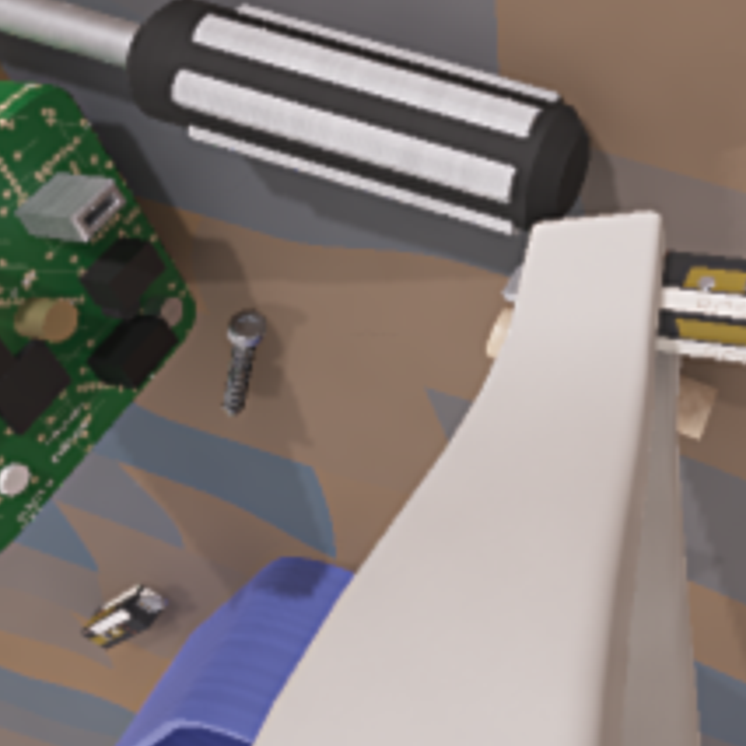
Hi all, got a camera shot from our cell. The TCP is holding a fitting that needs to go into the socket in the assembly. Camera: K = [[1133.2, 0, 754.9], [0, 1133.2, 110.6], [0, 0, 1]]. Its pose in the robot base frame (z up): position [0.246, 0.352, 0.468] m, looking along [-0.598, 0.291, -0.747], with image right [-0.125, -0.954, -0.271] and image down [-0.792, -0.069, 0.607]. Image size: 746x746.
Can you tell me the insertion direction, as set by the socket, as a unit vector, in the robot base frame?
[0.00, 1.00, 0.00]
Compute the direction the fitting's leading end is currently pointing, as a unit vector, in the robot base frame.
[-0.01, 1.00, 0.00]
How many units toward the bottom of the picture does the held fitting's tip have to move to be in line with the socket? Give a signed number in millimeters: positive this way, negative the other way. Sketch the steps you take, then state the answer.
Leading end at (511, 281), socket at (101, 210)
Gap along the axis ≈ 66.8 mm
Pushed straight in, it lands at (83, 227)
Its miss has a component of 19.7 px toward the bottom of the picture
Scale that way ≈ 7.25 px/mm
Offset = 19.7 / 7.25 = 2.7 mm
=> -2.7
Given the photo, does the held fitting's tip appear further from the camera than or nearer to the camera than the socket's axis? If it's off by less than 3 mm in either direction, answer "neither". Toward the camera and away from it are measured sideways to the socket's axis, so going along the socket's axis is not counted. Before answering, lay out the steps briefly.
Leading end at (511, 281), socket at (101, 210)
Gap along the axis ≈ 66.8 mm
Pushed straight in, it lands at (83, 227)
Its miss has a component of 13.9 px nearer to the camera
Scale that way ≈ 5.92 px/mm
Offset = 13.9 / 5.92 = 2.3 mm
=> neither
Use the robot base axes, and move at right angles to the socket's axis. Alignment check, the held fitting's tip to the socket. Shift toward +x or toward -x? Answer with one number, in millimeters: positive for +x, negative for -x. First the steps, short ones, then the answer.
Move toward the bottom of the picture ≈ -2.7 mm, along [-0.66, 0.00, 0.75]
Move further from the camera ≈ 2.3 mm, along [-0.75, 0.00, -0.66]
x: -2.7 × -0.66 + 2.3 × -0.75 = 0.1 mm
=> 0.1
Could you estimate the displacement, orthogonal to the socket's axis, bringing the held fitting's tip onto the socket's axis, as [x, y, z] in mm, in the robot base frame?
[0.0, 0.0, -3.6]
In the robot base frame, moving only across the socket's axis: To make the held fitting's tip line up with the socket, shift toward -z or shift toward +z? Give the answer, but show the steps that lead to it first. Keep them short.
Move toward the bottom of the picture ≈ -2.7 mm, along [-0.66, 0.00, 0.75]
Move further from the camera ≈ 2.3 mm, along [-0.75, 0.00, -0.66]
z: -2.7 × 0.75 + 2.3 × -0.66 = -3.5 mm
=> -z
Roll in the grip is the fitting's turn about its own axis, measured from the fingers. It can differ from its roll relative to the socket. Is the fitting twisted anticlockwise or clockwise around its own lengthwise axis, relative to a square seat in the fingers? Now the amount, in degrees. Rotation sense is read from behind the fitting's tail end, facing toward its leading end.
Unclear from this view: probably between 8 degrees clockwise and 20 degrees anticlockwise. A closer look or another angle would help.
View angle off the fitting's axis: 62 degrees
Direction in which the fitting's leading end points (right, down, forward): [-0.95, -0.06, 0.30]
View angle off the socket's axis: 44 degrees
